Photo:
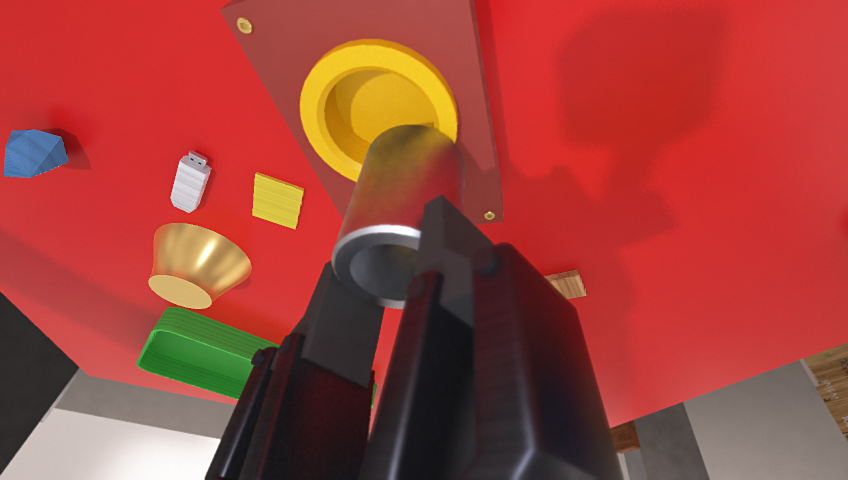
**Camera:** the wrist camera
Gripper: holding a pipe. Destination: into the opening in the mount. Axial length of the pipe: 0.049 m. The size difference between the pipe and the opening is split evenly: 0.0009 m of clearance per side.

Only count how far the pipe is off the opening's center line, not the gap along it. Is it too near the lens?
No
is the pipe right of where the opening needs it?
yes
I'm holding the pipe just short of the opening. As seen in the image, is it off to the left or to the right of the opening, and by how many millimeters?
To the right, 16.0 mm
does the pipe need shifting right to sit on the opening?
no
